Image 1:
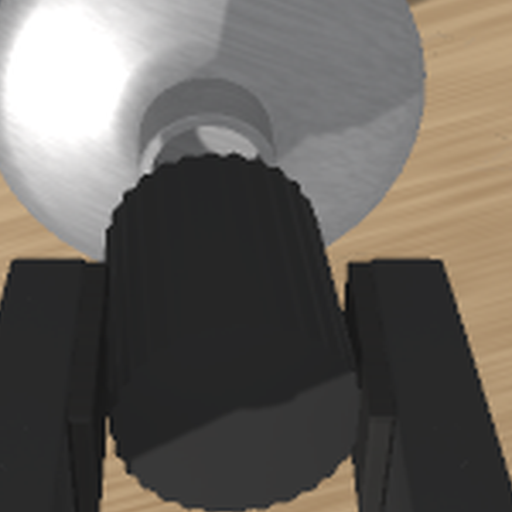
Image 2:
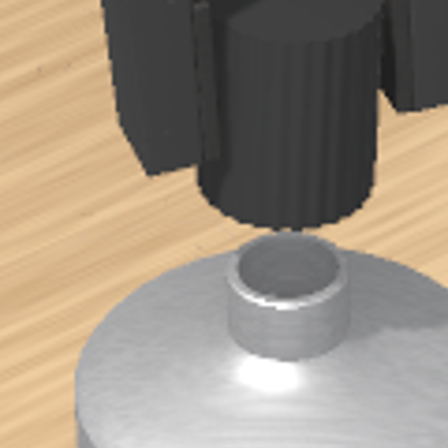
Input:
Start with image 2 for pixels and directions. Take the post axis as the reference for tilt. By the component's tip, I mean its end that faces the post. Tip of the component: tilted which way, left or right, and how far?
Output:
3° to the left
